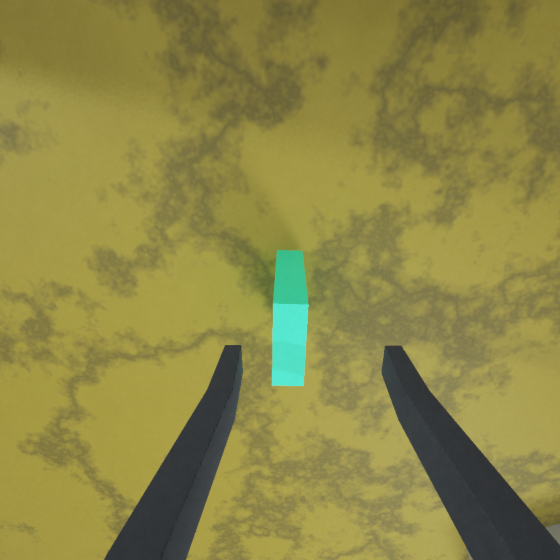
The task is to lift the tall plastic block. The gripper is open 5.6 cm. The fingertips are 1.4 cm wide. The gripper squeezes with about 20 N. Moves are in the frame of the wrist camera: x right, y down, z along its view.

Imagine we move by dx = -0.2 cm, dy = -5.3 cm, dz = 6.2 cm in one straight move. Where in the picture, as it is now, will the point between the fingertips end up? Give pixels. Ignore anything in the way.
(299, 242)

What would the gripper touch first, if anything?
The table
